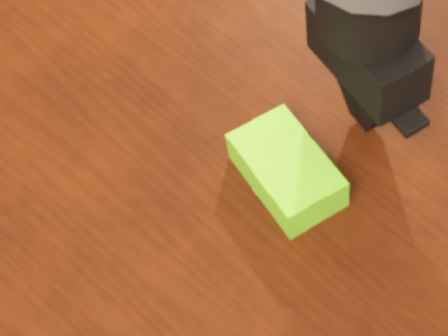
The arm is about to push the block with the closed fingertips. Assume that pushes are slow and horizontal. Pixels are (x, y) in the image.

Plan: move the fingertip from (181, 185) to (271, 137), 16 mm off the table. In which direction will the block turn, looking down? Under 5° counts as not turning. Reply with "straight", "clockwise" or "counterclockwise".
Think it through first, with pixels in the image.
In the image, it goes mostly right.
The center of mass is at (286, 169).
The push's line passes above the center of mass.
Pushing right, above the center of mass, turns it clockwise.
Answer: clockwise
